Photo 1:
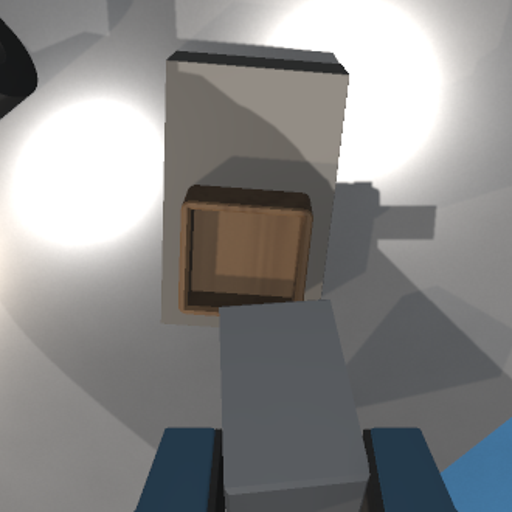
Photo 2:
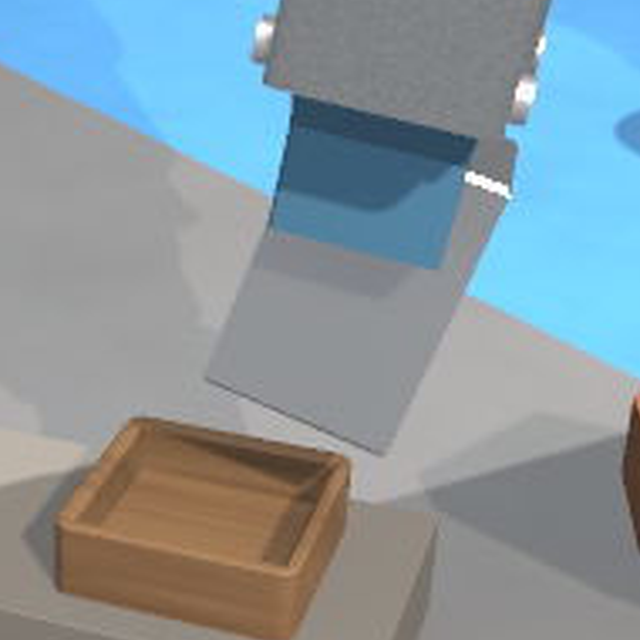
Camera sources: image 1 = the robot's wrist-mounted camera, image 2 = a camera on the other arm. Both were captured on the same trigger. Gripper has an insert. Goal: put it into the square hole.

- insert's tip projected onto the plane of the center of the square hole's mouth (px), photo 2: [298, 473]
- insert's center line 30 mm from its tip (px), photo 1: [292, 492]
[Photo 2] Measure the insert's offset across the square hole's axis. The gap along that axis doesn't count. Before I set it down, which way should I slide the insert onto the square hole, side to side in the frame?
Left
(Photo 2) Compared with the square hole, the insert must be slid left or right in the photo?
Left
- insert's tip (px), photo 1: [273, 334]
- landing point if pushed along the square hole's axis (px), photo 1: [273, 301]
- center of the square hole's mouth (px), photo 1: [243, 264]
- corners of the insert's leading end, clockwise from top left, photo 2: [240, 323], [397, 390], [378, 456], [207, 381]
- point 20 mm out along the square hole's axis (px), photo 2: [215, 336]
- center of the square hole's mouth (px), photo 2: [207, 487]
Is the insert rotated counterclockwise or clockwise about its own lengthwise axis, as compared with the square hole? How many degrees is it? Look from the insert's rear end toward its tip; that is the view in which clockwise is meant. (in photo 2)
counterclockwise, 5 degrees
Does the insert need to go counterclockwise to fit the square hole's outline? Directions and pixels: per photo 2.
No
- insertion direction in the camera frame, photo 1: [0.00, -0.32, 0.95]
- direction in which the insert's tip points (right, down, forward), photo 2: [-0.30, 0.86, 0.42]
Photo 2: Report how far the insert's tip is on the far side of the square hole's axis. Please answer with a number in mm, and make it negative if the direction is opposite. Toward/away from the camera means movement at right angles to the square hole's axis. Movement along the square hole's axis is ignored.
5.0
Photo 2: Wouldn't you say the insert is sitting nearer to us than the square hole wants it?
No
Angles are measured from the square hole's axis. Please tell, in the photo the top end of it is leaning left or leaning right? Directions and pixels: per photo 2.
right
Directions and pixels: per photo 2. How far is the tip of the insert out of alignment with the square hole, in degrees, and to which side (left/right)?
18 degrees, left
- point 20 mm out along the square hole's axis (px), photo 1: [238, 319]
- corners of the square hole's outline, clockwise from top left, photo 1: [190, 210], [303, 218], [293, 314], [187, 307]
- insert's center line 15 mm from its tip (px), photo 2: [355, 274]
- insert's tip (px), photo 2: [305, 386]
